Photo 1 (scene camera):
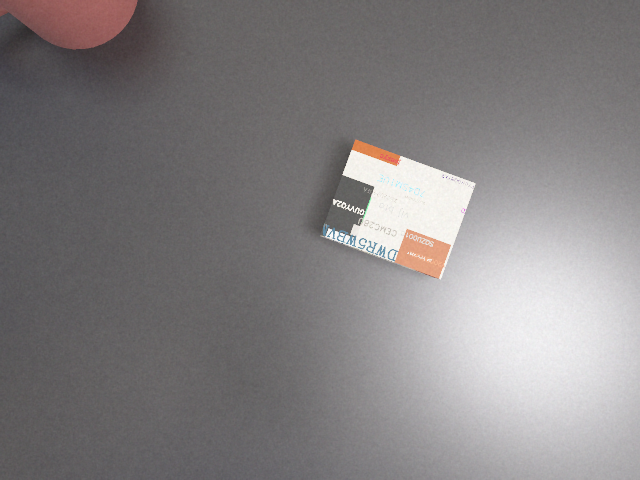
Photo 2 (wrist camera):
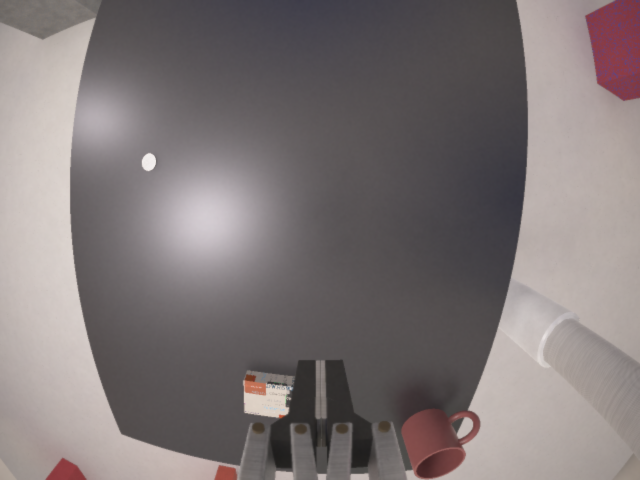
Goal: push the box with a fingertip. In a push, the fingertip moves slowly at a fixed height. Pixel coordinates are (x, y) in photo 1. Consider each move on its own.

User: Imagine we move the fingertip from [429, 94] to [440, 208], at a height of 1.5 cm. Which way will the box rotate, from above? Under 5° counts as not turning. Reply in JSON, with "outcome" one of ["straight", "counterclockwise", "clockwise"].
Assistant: {"outcome": "clockwise"}

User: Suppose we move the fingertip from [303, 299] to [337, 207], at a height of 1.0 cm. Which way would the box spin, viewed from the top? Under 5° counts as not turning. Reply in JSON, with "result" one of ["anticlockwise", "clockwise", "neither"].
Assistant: {"result": "clockwise"}

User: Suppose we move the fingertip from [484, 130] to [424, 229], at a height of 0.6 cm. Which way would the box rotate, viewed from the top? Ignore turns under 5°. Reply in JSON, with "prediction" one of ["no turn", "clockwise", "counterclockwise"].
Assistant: {"prediction": "clockwise"}
